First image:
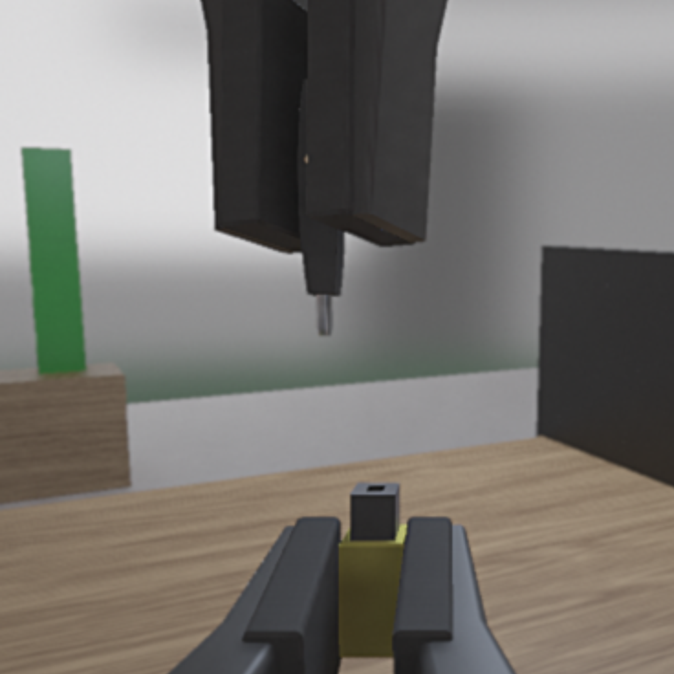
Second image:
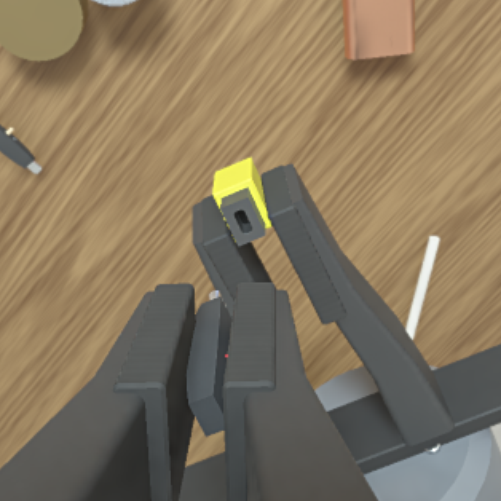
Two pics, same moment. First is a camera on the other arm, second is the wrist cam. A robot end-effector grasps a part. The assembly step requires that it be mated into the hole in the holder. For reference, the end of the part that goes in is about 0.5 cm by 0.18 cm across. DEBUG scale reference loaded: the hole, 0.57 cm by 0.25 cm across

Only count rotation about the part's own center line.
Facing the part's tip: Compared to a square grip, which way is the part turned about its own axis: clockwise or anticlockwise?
clockwise
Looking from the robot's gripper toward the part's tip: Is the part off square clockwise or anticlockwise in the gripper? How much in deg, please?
anticlockwise, 21°
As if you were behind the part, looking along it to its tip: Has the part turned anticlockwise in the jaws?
yes
